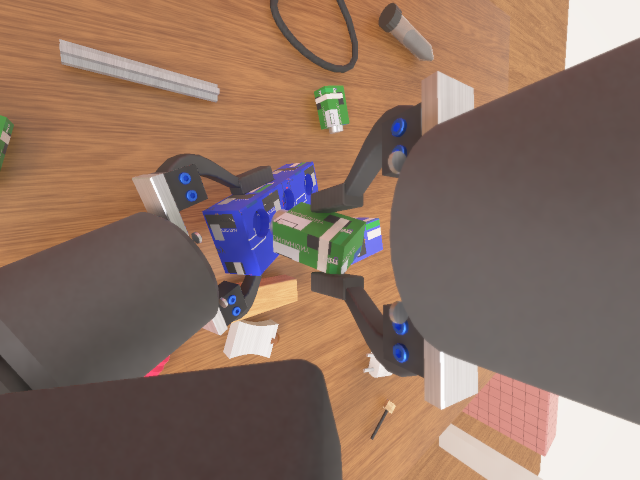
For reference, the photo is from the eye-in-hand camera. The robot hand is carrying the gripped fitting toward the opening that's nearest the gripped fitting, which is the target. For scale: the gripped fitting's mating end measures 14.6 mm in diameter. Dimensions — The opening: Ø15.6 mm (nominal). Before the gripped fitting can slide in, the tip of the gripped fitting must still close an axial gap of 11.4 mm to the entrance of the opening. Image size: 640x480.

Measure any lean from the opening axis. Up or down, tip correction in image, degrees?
Down 17°
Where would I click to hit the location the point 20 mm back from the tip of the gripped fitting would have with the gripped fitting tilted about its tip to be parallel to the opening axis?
x=314, y=222
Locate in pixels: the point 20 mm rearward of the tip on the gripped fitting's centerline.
x=312, y=234
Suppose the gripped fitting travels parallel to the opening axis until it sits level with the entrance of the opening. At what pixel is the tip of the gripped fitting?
x=259, y=222
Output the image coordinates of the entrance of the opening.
x=261, y=223
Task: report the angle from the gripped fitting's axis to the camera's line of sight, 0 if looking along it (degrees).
59
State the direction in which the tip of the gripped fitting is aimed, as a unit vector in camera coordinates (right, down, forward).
[-0.87, -0.31, 0.37]
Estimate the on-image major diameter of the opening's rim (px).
29
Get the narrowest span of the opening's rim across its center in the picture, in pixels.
17
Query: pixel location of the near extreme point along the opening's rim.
x=252, y=223
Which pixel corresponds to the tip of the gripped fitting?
x=278, y=222
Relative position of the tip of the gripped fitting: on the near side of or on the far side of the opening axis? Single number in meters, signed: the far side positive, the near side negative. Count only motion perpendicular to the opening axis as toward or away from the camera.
-0.0021
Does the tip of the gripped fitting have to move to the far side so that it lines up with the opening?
yes
